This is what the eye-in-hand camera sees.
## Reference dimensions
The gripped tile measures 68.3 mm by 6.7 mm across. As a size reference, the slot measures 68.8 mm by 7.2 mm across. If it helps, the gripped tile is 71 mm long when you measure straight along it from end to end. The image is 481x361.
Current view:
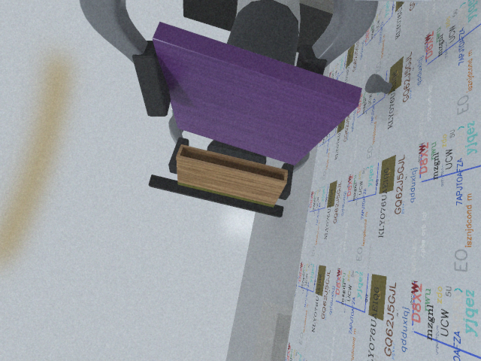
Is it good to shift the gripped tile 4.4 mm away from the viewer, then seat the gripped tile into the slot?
No. Tilt the gripped tile's tail end 21° away from the viewer, pivoting on its leading end. Twist it 3° anticlockwise, as seen from its tail end. Then make that move, and push it straight in.
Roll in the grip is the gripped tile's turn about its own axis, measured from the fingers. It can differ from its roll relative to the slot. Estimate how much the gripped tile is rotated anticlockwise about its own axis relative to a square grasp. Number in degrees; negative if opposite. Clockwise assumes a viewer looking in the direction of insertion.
-17
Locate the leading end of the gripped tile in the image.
(238, 141)
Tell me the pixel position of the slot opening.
(233, 163)
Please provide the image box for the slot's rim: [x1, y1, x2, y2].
[179, 147, 285, 180]
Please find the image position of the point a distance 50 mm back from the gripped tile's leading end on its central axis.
(250, 97)
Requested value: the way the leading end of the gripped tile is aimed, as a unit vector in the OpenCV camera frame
[-0.10, 0.22, 0.97]
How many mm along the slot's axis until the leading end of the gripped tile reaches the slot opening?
26.8 mm
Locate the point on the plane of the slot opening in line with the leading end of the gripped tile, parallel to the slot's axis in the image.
(232, 169)
